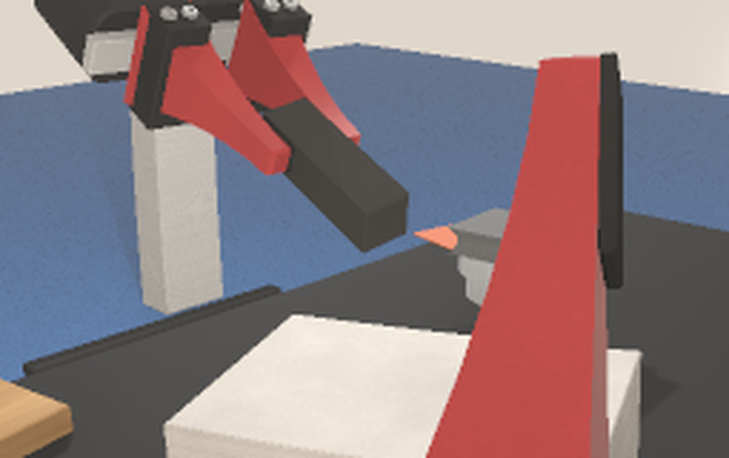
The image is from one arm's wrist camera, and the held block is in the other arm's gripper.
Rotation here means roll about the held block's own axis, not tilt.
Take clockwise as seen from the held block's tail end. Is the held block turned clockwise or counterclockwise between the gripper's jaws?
clockwise
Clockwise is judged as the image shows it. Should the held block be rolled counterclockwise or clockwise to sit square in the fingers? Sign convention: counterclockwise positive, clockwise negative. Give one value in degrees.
-14.1
